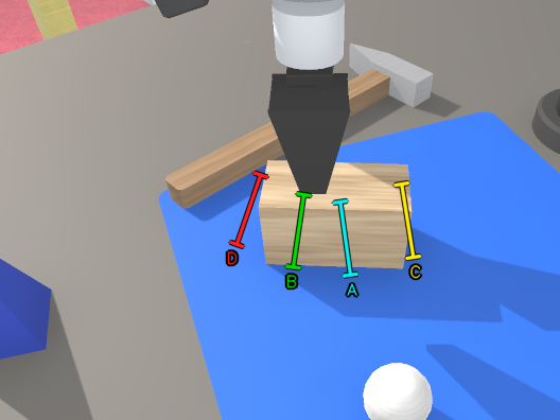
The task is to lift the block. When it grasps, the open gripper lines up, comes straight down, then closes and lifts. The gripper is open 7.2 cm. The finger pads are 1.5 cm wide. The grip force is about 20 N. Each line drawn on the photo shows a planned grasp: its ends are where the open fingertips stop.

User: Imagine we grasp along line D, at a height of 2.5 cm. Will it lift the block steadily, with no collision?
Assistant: No.
